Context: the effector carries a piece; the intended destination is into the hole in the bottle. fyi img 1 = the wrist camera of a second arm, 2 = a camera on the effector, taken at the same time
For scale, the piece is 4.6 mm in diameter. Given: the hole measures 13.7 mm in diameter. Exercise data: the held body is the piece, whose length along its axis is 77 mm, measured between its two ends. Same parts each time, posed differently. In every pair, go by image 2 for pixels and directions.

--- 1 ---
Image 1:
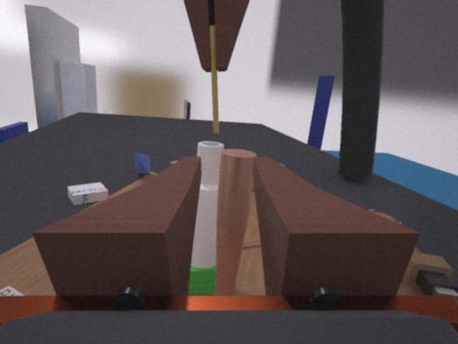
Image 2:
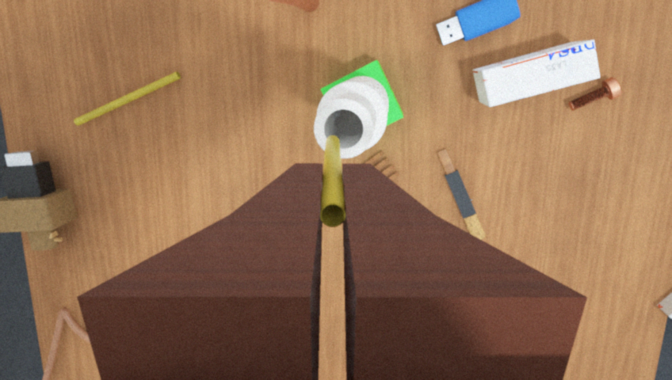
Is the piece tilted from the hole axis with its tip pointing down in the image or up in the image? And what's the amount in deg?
0.5 degrees up
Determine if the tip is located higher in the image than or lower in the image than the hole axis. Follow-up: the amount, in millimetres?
3 mm lower
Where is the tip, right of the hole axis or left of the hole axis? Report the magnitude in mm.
3 mm left
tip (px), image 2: (332, 142)
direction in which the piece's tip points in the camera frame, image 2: [-0.01, -0.27, 0.96]

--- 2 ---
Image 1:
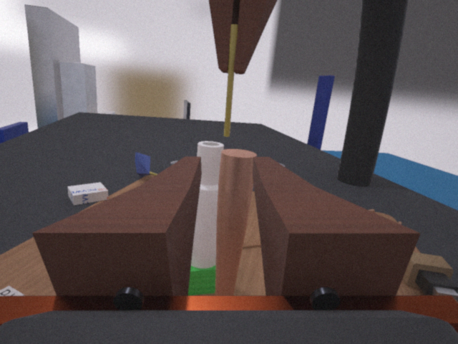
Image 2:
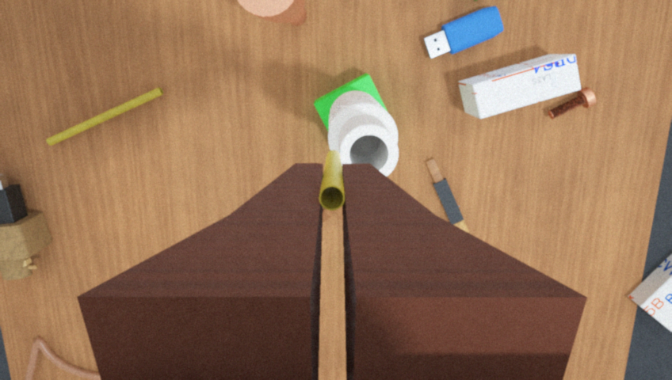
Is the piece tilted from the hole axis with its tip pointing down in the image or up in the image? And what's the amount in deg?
6.0 degrees down
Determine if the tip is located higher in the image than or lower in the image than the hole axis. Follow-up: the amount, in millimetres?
1 mm higher
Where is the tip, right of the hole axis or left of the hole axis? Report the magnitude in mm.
12 mm left
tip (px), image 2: (333, 156)
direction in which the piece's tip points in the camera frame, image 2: [0.00, -0.16, 0.99]

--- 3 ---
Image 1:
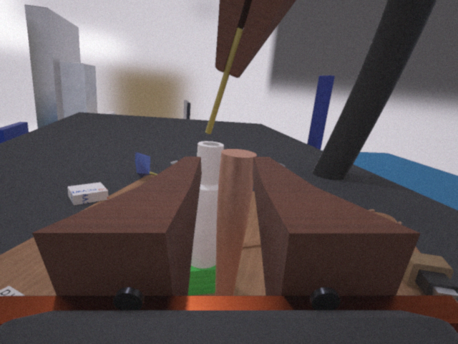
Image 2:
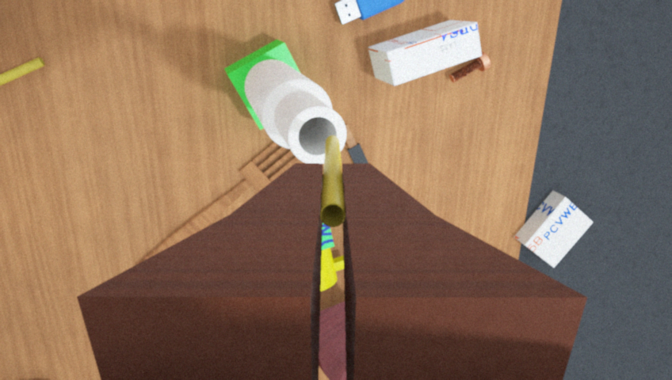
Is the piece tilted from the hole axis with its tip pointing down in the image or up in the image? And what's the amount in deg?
5.8 degrees down
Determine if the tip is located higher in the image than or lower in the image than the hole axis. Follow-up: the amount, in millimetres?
0 mm
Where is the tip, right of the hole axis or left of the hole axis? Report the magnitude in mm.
3 mm right
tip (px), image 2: (332, 142)
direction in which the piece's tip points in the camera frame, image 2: [-0.01, -0.27, 0.96]
